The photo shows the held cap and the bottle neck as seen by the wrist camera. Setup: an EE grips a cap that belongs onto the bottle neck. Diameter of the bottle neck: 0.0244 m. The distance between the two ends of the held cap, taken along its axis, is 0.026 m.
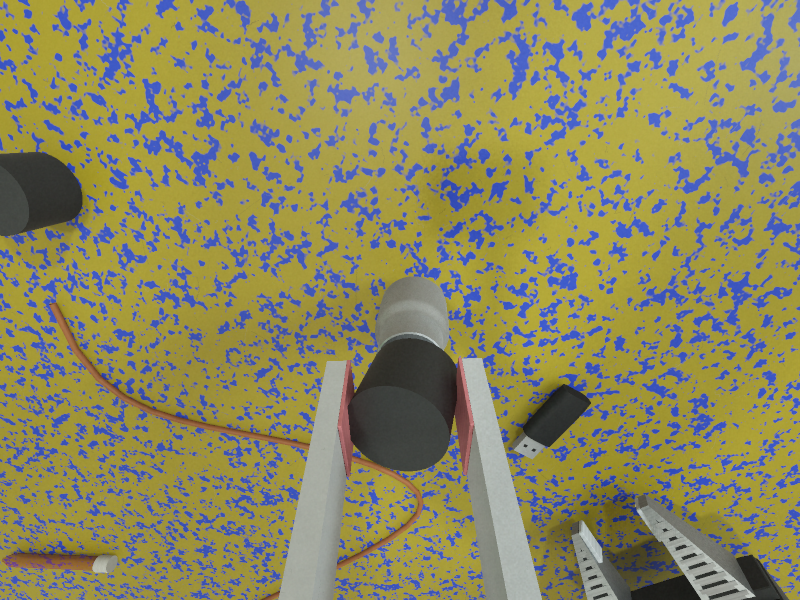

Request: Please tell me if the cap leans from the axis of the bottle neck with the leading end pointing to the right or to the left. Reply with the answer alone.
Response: Right

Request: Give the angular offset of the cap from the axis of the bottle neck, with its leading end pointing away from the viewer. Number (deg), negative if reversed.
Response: -1

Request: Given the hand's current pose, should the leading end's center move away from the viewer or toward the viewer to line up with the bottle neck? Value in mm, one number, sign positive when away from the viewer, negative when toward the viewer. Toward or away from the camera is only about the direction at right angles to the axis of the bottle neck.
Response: 1

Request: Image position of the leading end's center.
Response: (414, 376)

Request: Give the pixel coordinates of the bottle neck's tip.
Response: (409, 363)

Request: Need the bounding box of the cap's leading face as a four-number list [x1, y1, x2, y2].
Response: [372, 337, 459, 412]

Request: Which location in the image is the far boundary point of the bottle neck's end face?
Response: (408, 391)

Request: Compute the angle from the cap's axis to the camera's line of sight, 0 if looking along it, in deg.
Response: 37 degrees

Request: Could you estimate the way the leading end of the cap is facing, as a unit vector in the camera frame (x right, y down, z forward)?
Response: [0.24, -0.41, 0.88]

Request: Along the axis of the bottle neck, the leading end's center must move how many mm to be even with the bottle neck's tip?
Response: 9 mm

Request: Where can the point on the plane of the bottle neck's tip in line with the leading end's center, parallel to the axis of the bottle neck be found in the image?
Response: (415, 361)

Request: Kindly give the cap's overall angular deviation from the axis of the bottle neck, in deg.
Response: 10 degrees
